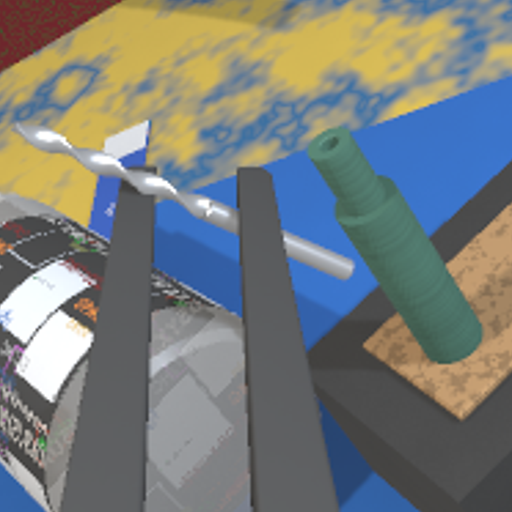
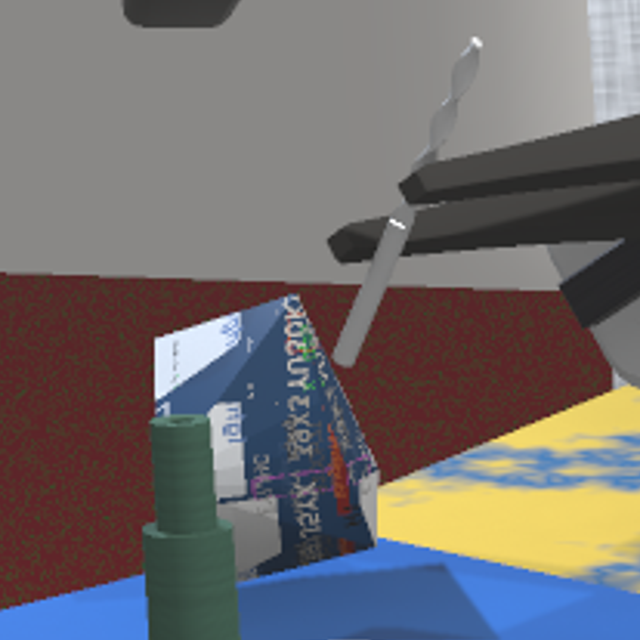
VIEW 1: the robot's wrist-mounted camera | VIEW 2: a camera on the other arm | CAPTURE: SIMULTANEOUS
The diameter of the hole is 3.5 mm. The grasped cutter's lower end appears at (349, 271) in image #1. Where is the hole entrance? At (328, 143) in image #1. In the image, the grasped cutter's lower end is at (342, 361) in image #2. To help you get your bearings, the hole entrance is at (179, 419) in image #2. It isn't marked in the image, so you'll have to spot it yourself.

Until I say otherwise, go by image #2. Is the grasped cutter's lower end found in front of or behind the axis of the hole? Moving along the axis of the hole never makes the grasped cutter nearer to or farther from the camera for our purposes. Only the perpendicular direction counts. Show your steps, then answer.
Image #2: lower end at (342, 361), hole at (179, 419)
Image #1: lower end at (349, 271), hole at (328, 143)
Let g be the gap along the axis, d the offset away from image #2's camera, and s the offset to the right in image #2
s ≈ 22.8 mm
In image #2 it looks 6.9 mm out along the axis: 0.98 g + 0.18 d - 0.01 s = 6.9
In image #1 it looks -17.5 mm out along the axis: 0.84 g - 0.49 d - 0.26 s = -17.5
Solving: g = 2.2 mm, d = 27.4 mm
Answer: Behind
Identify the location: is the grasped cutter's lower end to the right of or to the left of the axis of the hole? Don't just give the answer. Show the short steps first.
Lower end at (342, 361), hole at (179, 419)
Gap along the axis ≈ 2.1 mm
Pushed straight in, it lands at (343, 375)
Its miss has a component of 165.7 px to the right
Scale that way ≈ 7.26 px/mm
Offset = 165.7 / 7.26 = 22.8 mm
Answer: Right
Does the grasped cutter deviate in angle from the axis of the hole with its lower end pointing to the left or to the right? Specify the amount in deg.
Left, 23 degrees
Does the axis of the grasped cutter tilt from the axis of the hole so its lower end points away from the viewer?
Yes
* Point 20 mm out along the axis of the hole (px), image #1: (273, 56)
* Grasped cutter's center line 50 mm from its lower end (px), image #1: (35, 135)
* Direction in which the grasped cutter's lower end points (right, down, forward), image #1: [0.87, 0.40, 0.28]
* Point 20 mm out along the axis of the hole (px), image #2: (169, 269)
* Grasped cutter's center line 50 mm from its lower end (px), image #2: (468, 61)
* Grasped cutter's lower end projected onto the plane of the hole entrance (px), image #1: (355, 280)
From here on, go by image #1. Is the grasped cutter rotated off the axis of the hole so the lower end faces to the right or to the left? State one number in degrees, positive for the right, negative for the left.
30
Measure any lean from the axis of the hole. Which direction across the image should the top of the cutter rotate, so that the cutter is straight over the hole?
Right
